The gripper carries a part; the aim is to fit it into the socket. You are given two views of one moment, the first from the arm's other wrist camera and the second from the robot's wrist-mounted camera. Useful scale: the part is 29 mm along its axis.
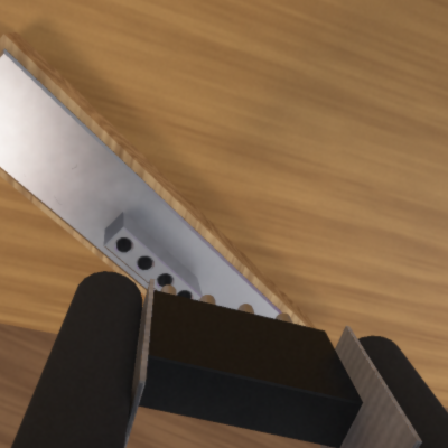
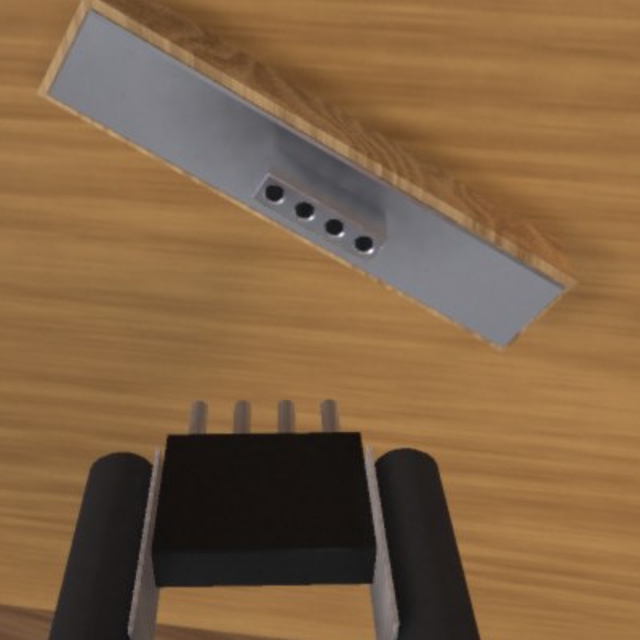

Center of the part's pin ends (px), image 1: [226, 305]
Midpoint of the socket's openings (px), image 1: [155, 272]
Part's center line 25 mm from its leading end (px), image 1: [242, 385]
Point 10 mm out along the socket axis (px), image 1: [157, 290]
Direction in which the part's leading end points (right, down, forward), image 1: [-0.01, -0.38, 0.92]
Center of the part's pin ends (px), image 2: [264, 405]
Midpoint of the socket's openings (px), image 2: [319, 220]
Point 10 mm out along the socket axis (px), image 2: [317, 246]
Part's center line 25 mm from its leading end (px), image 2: [264, 540]
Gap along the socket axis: 39 mm
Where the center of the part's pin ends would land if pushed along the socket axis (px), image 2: [281, 272]
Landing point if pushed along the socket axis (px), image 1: [199, 230]

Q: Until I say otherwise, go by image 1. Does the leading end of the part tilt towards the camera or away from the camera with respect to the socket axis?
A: Away

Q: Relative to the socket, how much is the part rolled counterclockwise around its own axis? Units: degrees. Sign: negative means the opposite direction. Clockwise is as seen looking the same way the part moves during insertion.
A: +31.0

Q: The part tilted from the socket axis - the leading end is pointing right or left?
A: Right

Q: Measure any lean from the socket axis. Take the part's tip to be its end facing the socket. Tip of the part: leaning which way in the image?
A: Right

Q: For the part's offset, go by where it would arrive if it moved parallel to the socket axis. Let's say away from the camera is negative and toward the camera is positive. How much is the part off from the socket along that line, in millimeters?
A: +10 mm

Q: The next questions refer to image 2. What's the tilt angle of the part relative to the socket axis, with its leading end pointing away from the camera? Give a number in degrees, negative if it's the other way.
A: -1.0

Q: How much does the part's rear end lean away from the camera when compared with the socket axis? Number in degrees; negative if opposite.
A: +1.0
